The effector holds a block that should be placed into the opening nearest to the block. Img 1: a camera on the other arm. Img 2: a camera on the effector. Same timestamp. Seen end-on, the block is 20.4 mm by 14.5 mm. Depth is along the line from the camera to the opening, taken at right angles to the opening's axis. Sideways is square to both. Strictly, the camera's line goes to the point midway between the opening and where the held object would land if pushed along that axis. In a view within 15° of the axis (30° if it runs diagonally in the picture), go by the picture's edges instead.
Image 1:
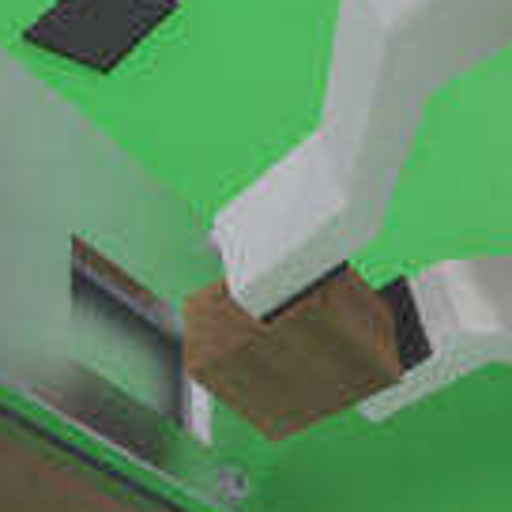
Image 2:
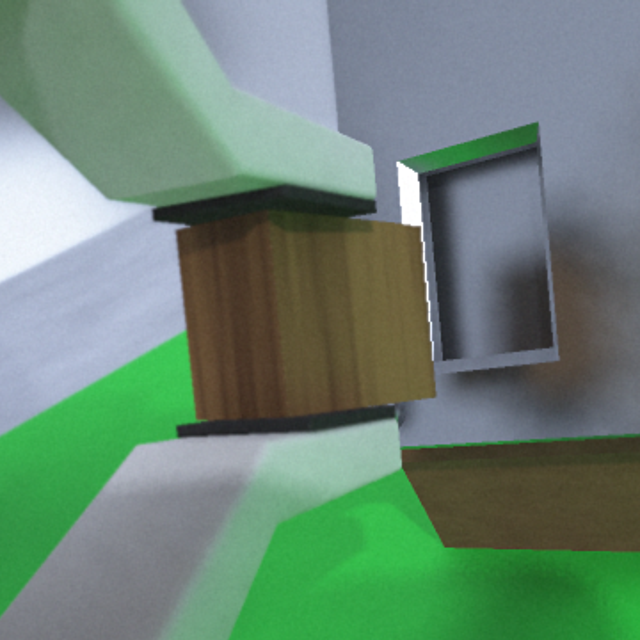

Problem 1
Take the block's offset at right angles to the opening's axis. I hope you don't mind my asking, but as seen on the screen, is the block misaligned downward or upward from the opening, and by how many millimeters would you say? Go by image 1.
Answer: Downward, 10 mm
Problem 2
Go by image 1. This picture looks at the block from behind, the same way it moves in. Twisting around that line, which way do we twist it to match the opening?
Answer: Counterclockwise.
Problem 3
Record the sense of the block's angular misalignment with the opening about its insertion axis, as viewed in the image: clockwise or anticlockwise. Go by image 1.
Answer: clockwise
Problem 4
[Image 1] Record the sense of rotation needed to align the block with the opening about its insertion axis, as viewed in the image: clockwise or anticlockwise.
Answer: anticlockwise
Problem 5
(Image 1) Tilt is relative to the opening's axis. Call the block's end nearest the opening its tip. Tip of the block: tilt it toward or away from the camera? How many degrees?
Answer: Away, 2.0°
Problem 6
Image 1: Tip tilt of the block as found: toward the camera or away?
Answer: As found, the tip is tilted 2.0° toward the camera.
